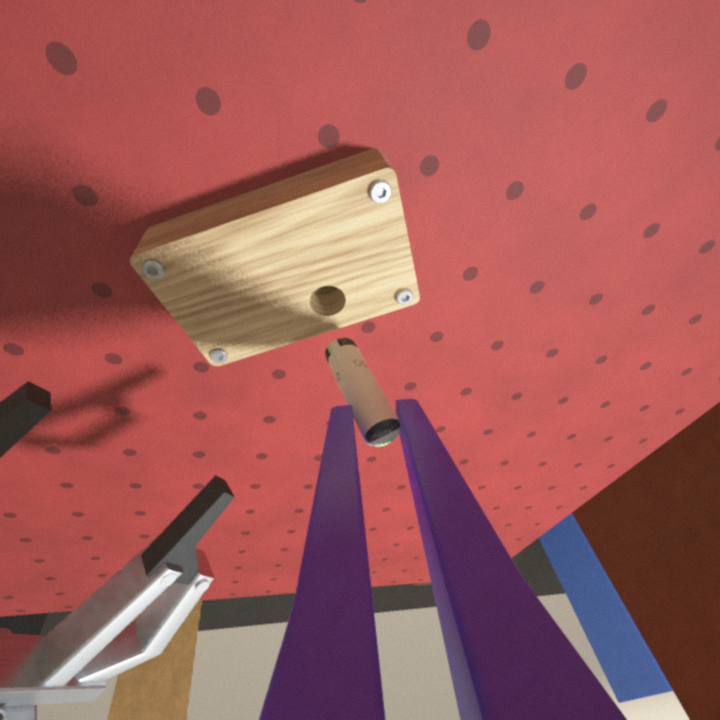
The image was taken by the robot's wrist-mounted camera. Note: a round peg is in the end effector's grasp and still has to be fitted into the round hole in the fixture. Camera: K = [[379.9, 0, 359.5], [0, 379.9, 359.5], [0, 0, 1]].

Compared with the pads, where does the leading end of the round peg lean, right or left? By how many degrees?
left, 16°
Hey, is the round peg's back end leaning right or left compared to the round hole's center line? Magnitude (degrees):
right, 12°
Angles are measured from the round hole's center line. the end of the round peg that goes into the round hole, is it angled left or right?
left
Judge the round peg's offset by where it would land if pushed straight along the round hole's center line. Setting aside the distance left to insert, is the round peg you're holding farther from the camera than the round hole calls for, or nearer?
Farther
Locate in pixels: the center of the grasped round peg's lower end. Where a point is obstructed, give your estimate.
[339, 348]
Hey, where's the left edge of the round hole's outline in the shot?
[309, 304]
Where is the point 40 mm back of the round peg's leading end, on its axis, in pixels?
[382, 431]
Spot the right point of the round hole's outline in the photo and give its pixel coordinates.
[345, 298]
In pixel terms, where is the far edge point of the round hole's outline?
[330, 315]
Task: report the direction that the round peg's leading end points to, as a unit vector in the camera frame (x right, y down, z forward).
[-0.36, -0.64, 0.68]
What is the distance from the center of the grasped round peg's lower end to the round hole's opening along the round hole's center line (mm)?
9 mm
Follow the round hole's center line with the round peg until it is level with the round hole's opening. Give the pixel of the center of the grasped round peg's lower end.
[336, 333]
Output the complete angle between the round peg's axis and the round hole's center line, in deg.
12°
